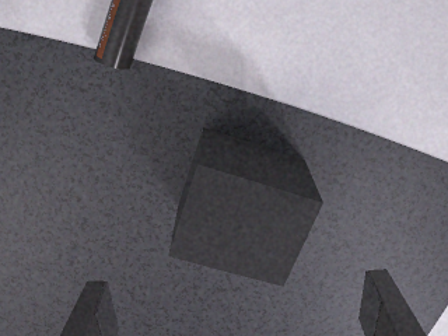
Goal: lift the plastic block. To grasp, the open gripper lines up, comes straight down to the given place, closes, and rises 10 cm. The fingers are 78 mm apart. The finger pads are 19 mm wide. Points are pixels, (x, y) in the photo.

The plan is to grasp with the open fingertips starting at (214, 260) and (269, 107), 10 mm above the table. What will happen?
It's held firmly, and lifts cleanly.
